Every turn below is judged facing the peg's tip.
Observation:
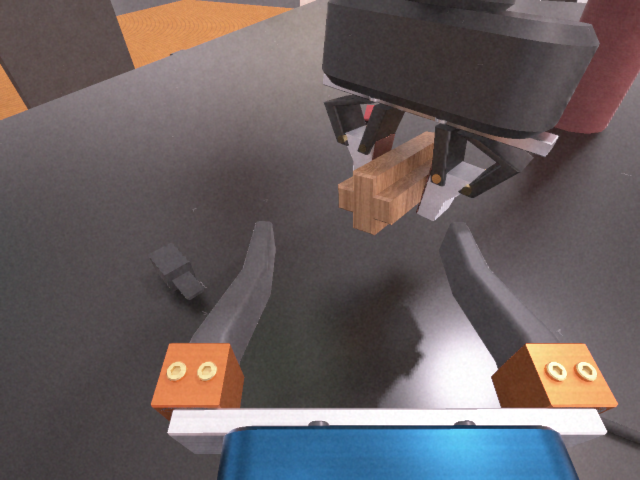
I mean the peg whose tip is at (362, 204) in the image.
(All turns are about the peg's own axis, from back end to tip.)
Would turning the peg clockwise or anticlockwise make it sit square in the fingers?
Clockwise
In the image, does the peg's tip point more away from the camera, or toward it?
Toward
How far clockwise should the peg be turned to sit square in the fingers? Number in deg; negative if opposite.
+10.3
